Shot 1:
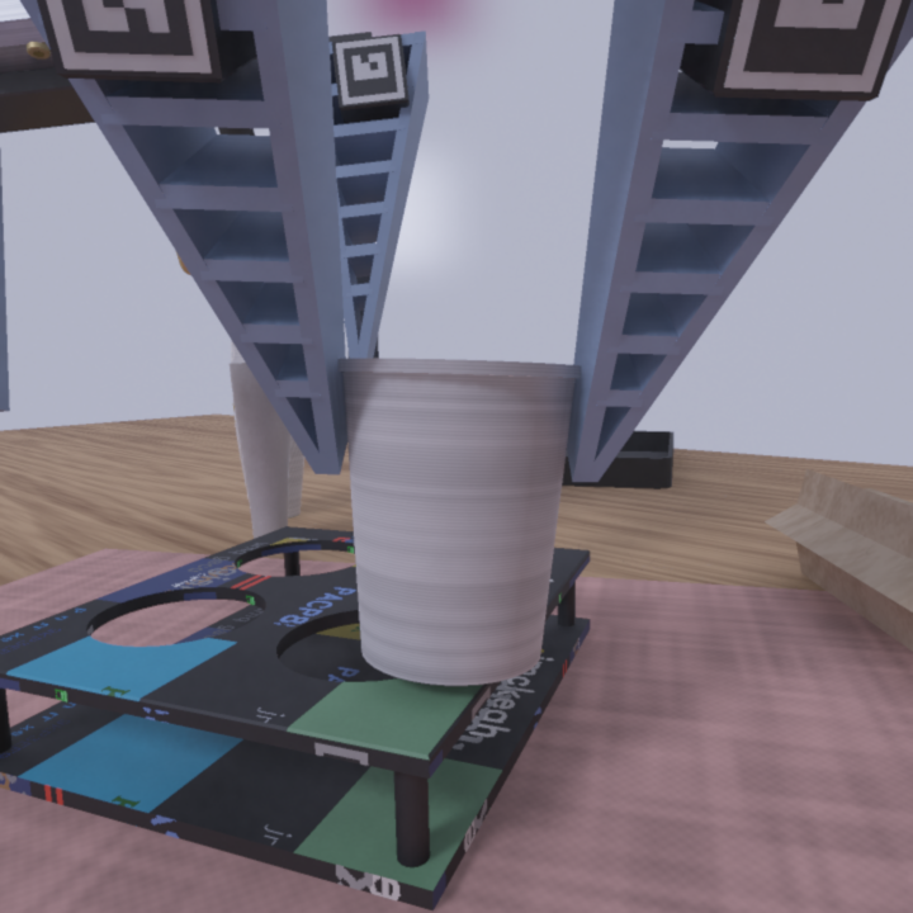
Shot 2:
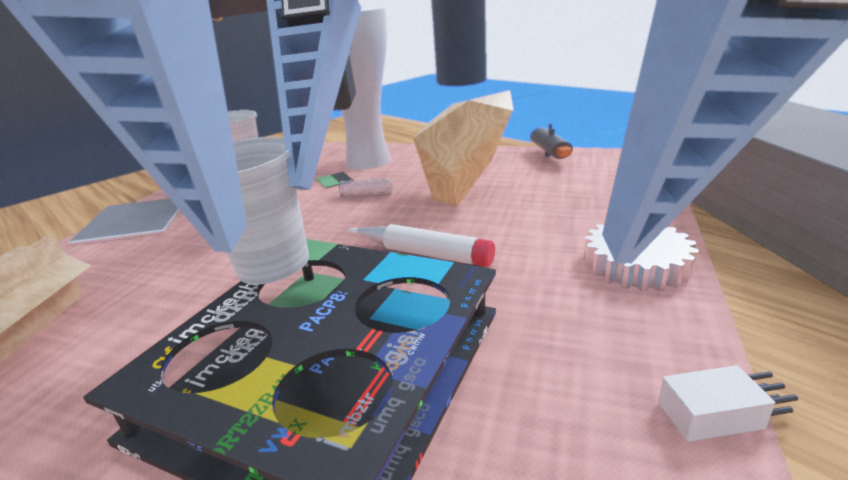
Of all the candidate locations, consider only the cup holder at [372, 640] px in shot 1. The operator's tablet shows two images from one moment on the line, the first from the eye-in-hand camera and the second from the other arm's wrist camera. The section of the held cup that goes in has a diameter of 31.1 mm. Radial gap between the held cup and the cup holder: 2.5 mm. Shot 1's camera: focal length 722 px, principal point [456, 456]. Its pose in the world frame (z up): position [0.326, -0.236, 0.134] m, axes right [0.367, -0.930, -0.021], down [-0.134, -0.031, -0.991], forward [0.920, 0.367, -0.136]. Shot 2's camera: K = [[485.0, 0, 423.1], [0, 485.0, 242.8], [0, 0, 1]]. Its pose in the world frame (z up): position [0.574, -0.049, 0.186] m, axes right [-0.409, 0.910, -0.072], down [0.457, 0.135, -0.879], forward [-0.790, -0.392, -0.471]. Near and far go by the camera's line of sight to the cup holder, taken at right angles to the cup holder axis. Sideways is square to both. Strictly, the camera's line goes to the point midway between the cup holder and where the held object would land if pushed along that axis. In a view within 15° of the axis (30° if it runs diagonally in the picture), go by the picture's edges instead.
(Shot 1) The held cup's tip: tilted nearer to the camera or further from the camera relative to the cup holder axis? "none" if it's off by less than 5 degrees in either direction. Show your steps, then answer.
If it were straight, the held cup would be seen about 67° from end-on
It's seen about 69° from end-on
Its top leans 69 - 67 = 2° further from the camera, so its tip points nearer to the camera
Final answer: none
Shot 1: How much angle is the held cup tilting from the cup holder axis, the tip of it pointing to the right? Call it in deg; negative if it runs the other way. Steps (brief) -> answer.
Tip at [451, 648]
30 mm back along its center line: [456, 478]
If it were straight, that would be at [447, 479]
The difference has a component of 9.1 px to the right
At about 5.85 px/mm, that's 9.1 / 5.85 = 1.6 mm
Its top leans asin(1.6 / 30) = 3° that way, so its tip points to the left
Final answer: -3
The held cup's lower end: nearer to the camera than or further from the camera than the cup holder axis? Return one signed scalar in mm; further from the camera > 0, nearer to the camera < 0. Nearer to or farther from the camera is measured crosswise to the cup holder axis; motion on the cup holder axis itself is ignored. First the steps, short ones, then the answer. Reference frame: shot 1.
Shot 1: tip at [451, 648], cup holder at [372, 640]
Shot 2: tip at [273, 263], cup holder at [301, 281]
Let g be the gap along the axis, d the offset away from shot 1's camera, and s the offset to the right in shot 1
s ≈ 14.3 mm
In shot 1 it looks -2.3 mm out along the axis: 0.93 g + 0.37 d - 0.02 s = -2.3
In shot 2 it looks 10.6 mm out along the axis: 0.86 g - 0.48 d + 0.15 s = 10.6
Solving: g = 2.8 mm, d = -12.5 mm
Final answer: -12.5
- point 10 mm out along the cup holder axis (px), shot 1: [370, 589]
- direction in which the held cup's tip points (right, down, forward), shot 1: [-0.03, 0.99, 0.10]
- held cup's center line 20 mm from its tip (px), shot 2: [259, 223]
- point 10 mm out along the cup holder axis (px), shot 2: [296, 261]
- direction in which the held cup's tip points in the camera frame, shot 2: [0.12, 0.86, 0.50]
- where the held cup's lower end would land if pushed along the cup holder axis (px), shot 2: [274, 268]
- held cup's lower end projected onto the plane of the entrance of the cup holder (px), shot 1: [451, 663]
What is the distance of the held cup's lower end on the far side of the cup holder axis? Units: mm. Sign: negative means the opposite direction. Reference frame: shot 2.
16.4
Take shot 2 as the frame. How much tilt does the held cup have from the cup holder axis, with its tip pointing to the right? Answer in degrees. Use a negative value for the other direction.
3
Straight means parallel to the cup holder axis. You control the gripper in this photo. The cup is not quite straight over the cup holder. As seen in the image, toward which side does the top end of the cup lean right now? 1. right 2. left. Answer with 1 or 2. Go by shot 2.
2
